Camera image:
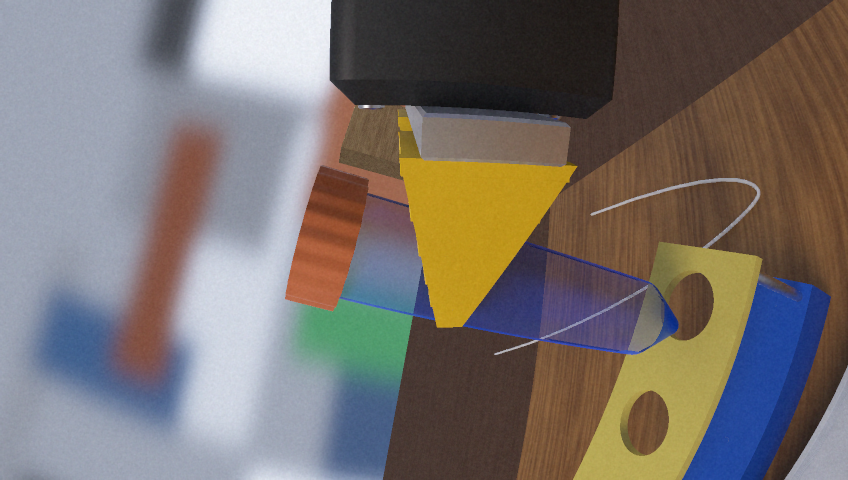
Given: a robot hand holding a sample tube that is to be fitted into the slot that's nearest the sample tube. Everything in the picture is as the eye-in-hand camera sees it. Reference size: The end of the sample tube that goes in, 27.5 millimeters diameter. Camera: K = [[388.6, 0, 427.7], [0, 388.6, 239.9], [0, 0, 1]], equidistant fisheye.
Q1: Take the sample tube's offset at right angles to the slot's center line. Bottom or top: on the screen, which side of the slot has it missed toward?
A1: bottom
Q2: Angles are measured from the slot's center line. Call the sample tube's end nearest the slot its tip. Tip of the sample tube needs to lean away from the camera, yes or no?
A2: No
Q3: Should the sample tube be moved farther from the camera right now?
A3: No
